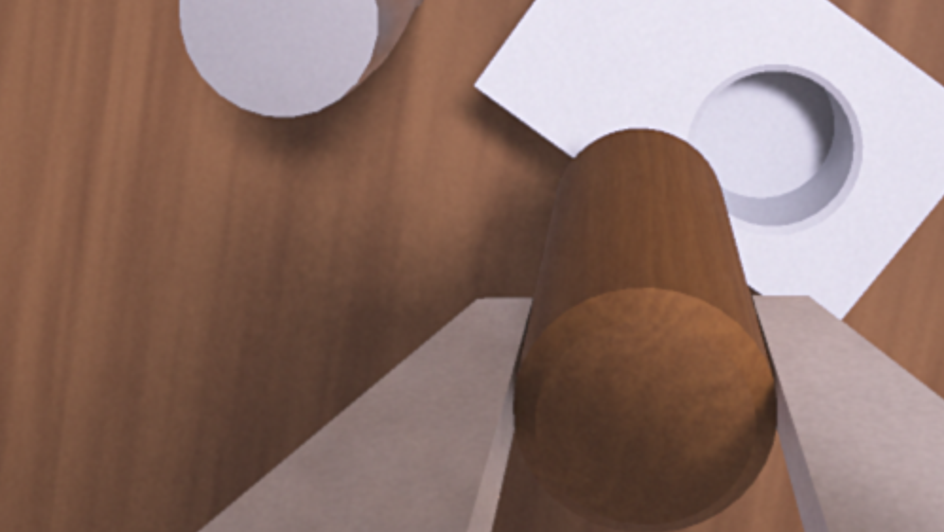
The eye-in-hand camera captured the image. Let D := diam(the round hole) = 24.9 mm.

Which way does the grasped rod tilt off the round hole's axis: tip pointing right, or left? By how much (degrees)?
0 degrees

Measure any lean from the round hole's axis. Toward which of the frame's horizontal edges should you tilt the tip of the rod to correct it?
Toward the bottom edge

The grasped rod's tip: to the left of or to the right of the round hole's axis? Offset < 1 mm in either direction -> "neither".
Left

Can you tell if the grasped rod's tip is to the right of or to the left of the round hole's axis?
Left

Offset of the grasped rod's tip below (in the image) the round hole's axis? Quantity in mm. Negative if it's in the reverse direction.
+1
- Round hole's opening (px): (774, 150)
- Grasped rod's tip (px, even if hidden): (639, 205)
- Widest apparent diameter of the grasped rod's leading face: 136 px
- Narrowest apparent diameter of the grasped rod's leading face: 130 px
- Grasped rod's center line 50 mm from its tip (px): (643, 364)
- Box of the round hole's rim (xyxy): [694, 71, 855, 228]
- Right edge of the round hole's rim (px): (855, 151)
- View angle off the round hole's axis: 14 degrees
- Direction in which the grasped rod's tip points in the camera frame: [0.05, -0.21, 0.98]
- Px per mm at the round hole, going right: 6.5

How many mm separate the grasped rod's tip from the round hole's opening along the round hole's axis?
Unclear from nearly end-on: about 17 to 37 mm. A side view would settle it.
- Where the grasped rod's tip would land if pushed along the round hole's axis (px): (638, 153)
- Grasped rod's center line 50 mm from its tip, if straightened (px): (641, 345)
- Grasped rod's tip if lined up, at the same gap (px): (802, 202)
